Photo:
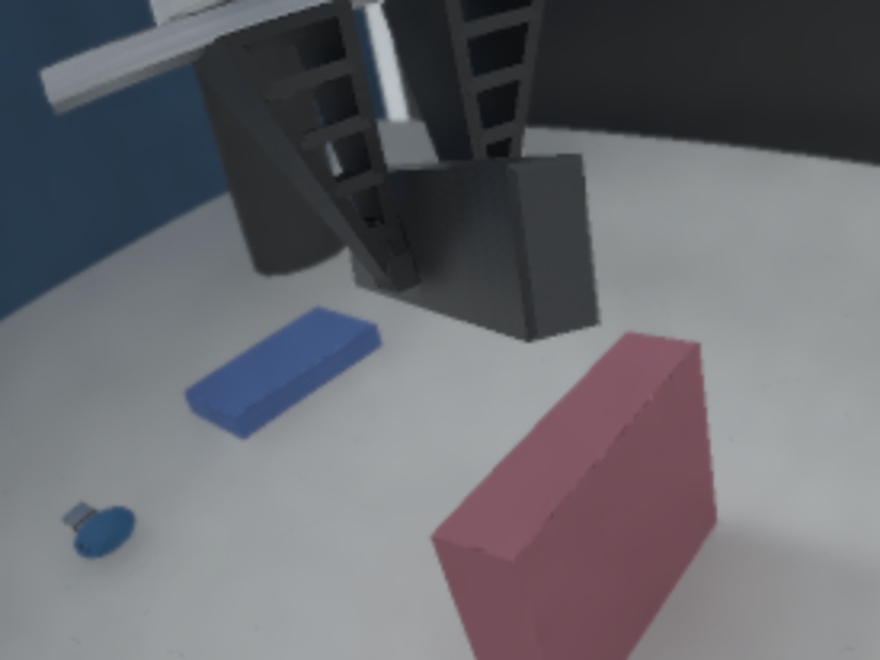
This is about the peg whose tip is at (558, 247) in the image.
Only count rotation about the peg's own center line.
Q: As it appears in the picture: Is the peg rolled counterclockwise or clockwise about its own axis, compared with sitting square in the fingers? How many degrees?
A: clockwise, 10°

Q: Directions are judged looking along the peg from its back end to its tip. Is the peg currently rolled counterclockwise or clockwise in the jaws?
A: counterclockwise

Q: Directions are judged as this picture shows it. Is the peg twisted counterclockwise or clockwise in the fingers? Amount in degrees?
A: clockwise, 10°
